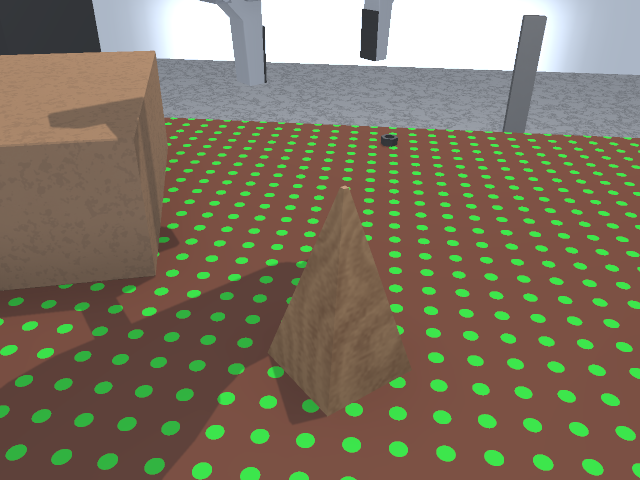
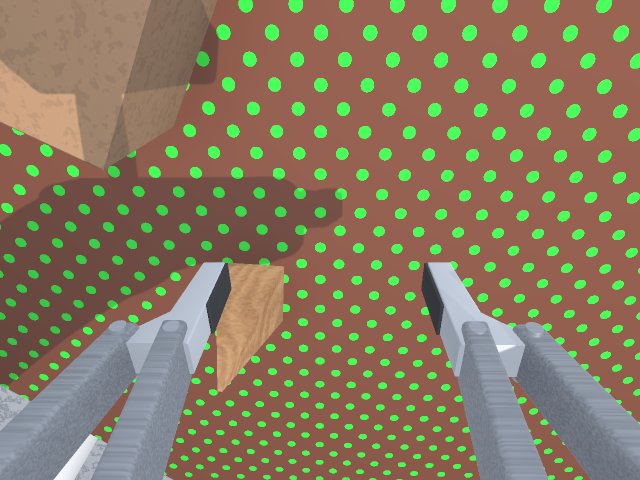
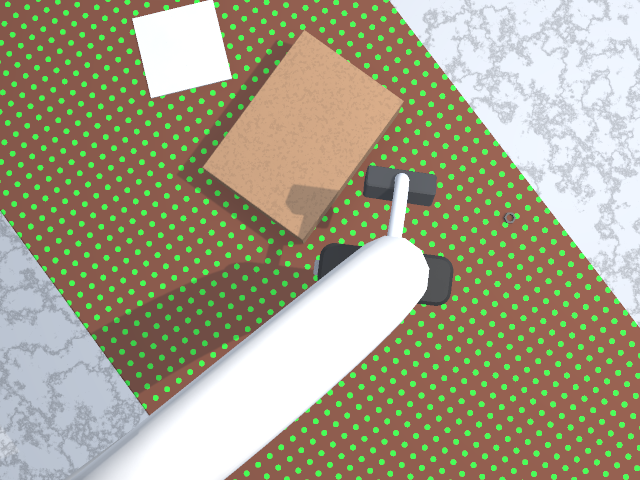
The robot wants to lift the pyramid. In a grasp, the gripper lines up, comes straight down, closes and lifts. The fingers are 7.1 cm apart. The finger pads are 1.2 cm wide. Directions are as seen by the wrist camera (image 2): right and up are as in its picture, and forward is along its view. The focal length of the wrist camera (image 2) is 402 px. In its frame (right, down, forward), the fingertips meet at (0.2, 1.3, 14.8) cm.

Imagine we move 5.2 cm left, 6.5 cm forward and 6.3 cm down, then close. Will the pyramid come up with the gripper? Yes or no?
Yes

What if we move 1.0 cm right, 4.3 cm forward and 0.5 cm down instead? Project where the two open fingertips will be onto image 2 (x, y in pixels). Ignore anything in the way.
(270, 277) and (419, 277)

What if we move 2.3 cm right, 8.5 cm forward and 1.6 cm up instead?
(301, 235) and (424, 235)

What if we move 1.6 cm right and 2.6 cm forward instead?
(280, 270) and (445, 270)

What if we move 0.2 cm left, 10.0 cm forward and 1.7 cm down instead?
(263, 289) and (378, 289)
